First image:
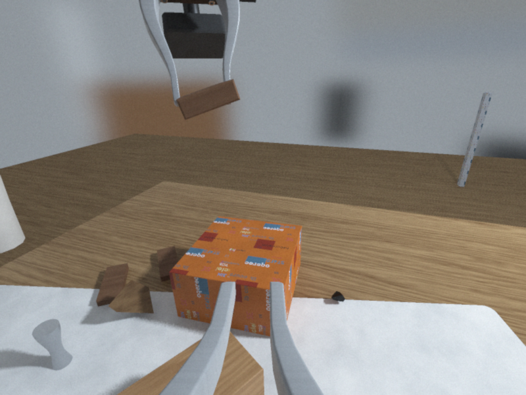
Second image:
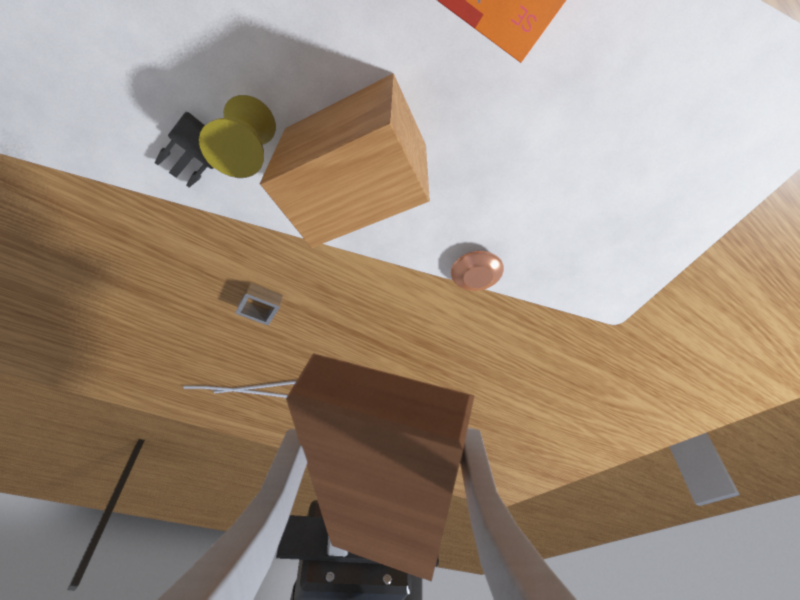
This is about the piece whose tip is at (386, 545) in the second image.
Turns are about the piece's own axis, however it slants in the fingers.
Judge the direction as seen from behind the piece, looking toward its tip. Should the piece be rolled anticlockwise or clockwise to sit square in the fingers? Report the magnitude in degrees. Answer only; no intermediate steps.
17° anticlockwise

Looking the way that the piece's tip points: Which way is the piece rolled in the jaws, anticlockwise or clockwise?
Clockwise

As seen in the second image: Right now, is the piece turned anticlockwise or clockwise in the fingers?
Clockwise
